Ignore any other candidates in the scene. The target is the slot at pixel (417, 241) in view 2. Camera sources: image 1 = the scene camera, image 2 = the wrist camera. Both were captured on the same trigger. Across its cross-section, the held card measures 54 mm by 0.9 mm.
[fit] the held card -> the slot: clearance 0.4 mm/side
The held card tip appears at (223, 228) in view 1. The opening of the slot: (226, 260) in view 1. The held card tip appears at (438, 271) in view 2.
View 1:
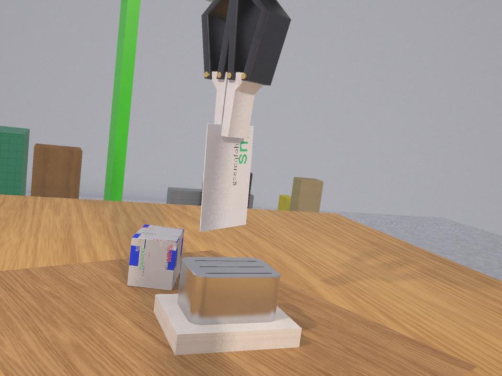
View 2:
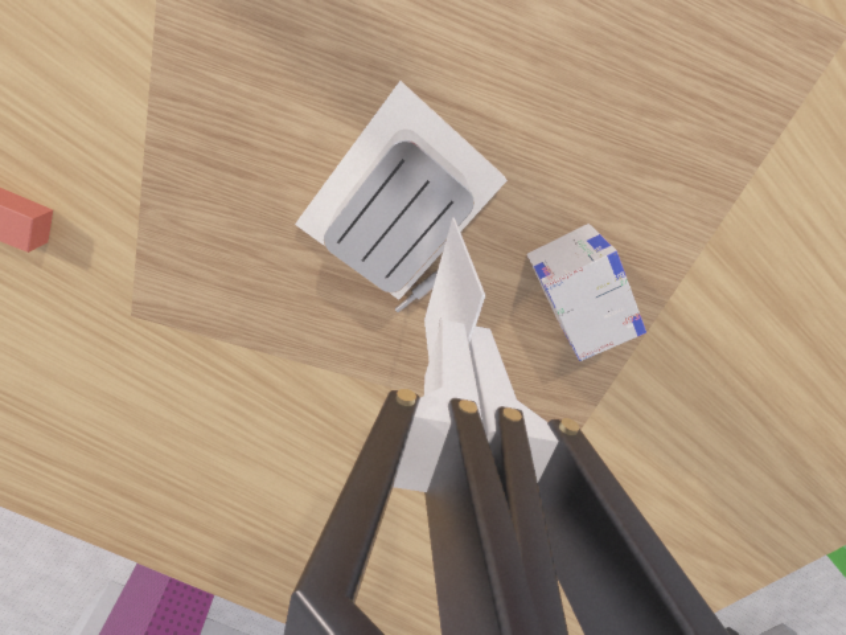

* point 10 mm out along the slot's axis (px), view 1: (227, 249)
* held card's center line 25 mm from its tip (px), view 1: (226, 198)
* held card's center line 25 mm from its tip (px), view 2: (443, 292)
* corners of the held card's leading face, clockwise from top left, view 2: (451, 220), (453, 220), (426, 317), (425, 317)
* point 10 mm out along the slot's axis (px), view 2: (418, 248)
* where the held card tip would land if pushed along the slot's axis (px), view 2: (436, 252)
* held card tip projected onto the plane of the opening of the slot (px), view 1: (220, 256)

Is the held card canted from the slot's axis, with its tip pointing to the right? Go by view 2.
no

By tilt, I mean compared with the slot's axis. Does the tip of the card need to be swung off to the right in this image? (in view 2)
Yes.

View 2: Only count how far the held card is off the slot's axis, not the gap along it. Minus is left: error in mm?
9 mm

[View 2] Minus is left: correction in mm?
-9 mm

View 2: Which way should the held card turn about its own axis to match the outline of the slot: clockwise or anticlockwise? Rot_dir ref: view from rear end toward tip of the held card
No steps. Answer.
clockwise

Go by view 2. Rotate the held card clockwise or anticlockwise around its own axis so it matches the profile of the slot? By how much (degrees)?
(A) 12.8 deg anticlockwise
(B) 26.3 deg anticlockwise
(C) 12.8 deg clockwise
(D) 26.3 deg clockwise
D

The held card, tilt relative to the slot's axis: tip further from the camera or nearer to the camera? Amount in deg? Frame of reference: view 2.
further, 1.7 deg

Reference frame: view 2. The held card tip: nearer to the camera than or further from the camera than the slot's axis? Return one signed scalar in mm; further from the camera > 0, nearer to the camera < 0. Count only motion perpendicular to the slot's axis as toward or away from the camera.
7

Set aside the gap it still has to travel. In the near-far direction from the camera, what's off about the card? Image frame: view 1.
It's too far from the camera.

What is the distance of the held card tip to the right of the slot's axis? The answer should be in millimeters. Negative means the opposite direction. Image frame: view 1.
-5

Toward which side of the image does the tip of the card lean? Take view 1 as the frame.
Right

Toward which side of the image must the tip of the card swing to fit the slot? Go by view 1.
Left
